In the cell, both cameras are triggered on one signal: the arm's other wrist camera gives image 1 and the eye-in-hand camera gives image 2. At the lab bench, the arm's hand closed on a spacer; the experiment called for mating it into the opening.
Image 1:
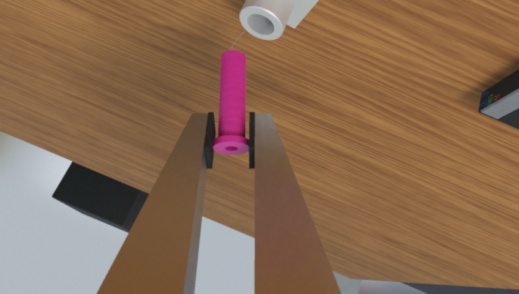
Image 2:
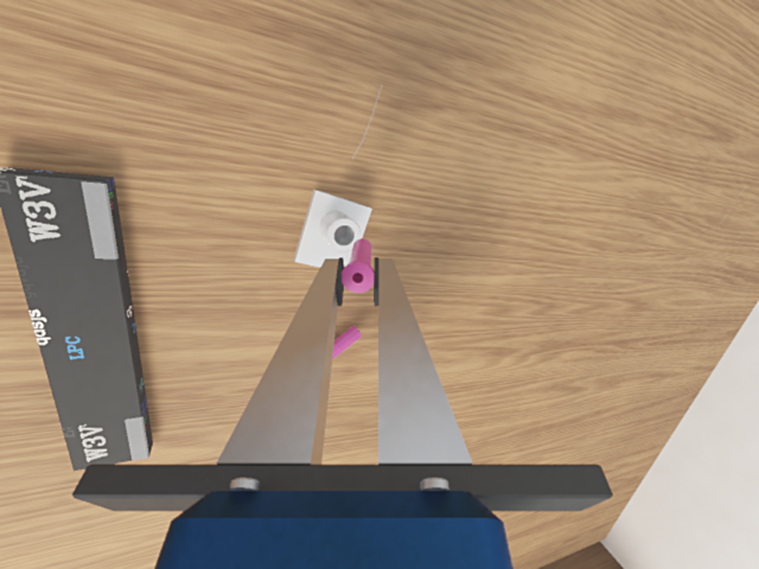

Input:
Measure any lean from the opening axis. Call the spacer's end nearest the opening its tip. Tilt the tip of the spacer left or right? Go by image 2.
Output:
Left
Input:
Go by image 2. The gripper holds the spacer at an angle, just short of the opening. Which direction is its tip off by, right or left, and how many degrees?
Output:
Right, 21.0 degrees
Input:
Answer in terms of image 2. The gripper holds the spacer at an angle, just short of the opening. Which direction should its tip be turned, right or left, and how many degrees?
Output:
Left, 21.0 degrees
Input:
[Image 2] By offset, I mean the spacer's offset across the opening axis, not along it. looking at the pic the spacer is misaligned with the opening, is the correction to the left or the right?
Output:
to the left
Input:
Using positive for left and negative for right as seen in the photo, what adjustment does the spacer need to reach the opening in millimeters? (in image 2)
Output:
+3.2 mm
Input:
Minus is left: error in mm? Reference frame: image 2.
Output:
3.2 mm
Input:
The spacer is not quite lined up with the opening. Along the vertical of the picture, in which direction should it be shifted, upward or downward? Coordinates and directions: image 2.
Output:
Upward
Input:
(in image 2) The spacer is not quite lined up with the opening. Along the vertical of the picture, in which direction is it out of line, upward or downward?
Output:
Downward
